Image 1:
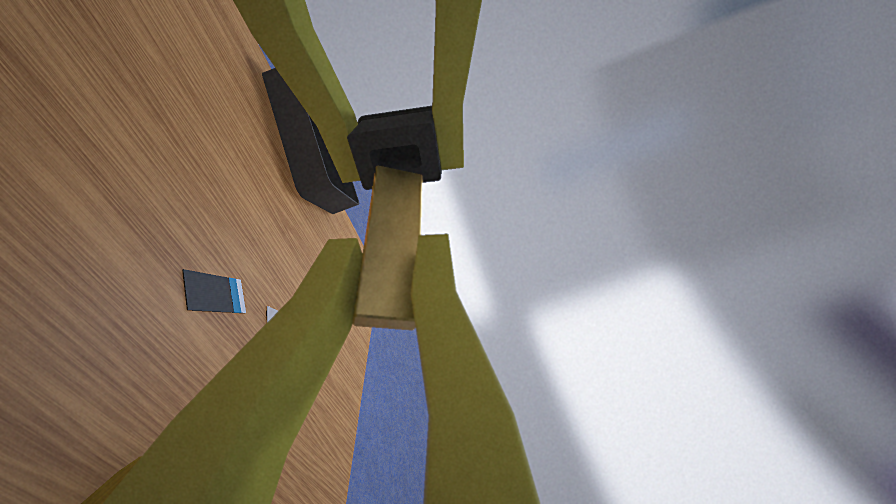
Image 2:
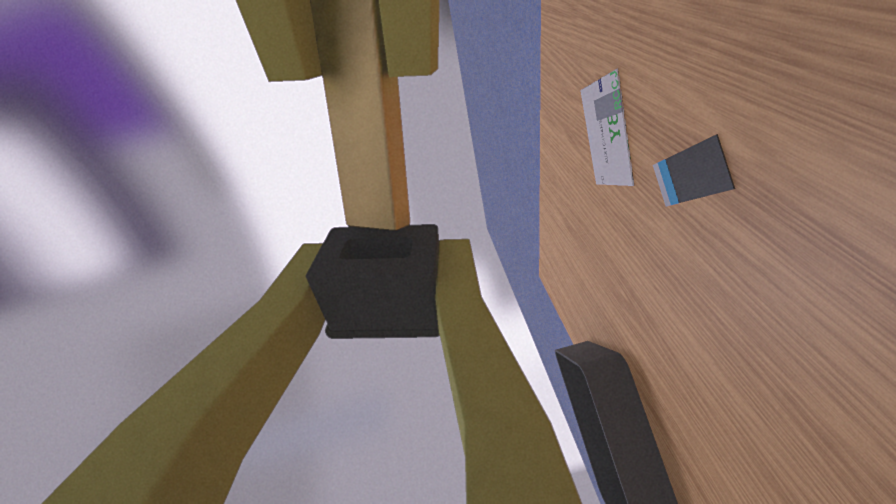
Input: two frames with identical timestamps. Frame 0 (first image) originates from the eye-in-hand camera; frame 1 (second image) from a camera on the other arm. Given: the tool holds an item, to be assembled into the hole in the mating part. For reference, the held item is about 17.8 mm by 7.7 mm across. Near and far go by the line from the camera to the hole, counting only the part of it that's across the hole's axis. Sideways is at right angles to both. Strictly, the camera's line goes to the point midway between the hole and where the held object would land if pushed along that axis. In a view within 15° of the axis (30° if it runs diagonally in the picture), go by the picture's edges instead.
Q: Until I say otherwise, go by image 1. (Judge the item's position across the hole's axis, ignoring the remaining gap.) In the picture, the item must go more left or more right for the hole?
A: More left
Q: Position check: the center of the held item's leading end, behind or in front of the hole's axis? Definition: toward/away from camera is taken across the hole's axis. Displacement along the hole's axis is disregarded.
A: behind
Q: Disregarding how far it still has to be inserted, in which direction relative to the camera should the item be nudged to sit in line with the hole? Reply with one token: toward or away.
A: toward
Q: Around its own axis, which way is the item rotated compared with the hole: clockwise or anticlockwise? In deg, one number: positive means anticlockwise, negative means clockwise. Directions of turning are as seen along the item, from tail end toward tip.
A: -24.5
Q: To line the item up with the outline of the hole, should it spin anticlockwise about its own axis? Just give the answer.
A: yes
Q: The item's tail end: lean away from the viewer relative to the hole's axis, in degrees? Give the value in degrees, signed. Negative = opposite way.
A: 15.9
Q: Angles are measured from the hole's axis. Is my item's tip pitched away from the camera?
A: No.
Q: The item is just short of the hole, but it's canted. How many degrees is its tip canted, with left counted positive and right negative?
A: +10.8°
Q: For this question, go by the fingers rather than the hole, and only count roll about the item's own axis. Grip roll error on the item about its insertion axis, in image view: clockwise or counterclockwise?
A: clockwise
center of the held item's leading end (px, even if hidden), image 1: [398, 176]
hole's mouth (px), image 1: [395, 159]
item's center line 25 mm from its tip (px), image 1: [394, 226]
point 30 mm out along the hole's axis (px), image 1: [380, 192]
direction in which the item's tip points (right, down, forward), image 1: [-0.03, -0.82, 0.57]
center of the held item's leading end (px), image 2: [378, 225]
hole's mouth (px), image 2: [377, 247]
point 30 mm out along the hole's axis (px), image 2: [350, 136]
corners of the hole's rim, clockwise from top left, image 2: [346, 238], [413, 237], [410, 257], [337, 259]
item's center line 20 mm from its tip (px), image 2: [368, 150]
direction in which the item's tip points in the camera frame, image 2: [0.04, 0.94, 0.34]
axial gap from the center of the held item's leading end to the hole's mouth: 3 mm
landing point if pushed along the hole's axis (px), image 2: [380, 235]
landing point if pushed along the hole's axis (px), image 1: [399, 173]
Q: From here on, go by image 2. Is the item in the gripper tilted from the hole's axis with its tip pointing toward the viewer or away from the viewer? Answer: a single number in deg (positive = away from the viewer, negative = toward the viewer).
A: -18.3
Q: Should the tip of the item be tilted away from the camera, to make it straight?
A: Yes
